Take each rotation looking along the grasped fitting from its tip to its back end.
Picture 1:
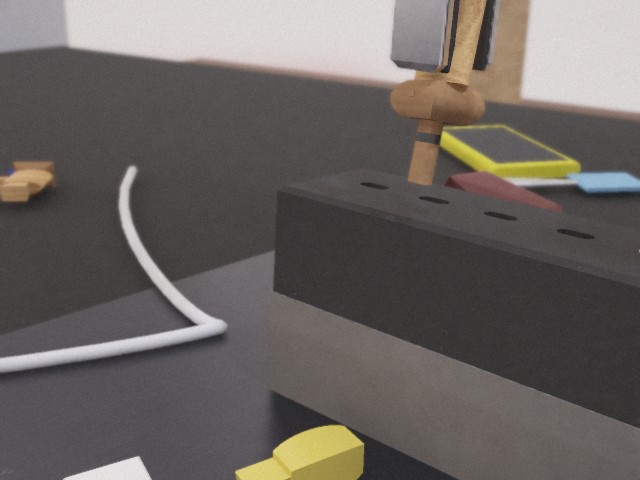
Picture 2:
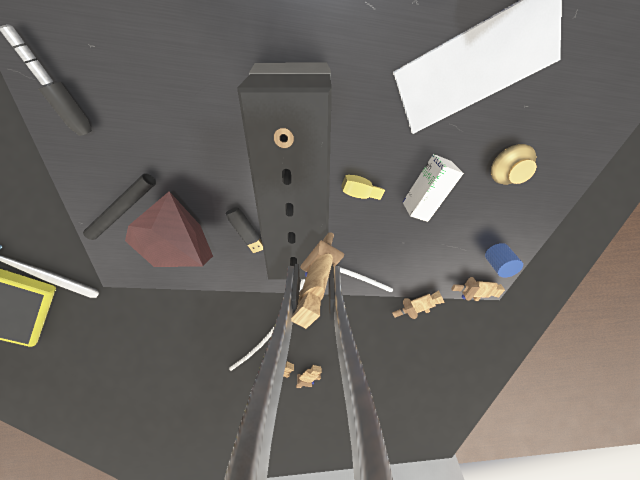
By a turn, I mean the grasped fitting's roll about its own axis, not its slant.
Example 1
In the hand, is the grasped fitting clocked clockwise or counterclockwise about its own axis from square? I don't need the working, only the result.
Counterclockwise

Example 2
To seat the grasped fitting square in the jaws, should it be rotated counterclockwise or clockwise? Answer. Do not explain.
Clockwise
